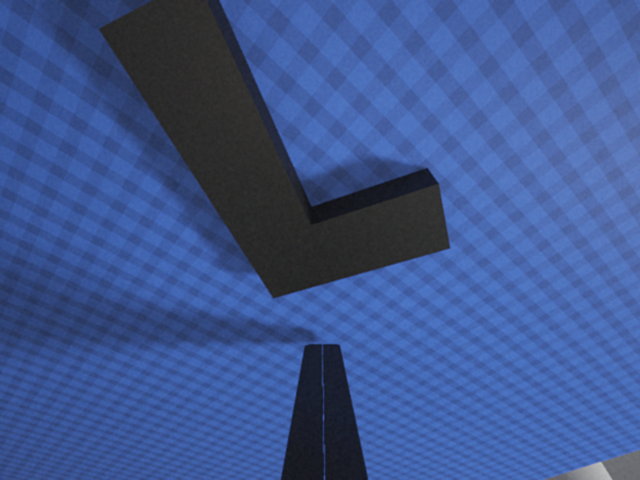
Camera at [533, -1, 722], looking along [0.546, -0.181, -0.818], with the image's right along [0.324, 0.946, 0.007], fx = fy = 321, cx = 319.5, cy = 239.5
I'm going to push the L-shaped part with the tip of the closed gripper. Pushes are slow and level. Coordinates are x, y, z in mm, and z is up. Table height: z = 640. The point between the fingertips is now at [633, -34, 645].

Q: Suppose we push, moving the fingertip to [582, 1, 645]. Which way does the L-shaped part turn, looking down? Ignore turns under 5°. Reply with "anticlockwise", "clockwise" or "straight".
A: anticlockwise

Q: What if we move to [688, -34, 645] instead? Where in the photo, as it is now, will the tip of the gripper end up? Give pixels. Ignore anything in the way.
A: [359, 416]

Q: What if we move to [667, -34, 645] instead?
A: [346, 393]

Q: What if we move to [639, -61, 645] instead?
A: [264, 371]

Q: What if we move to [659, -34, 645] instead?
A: [341, 383]

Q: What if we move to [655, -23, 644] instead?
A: [363, 373]
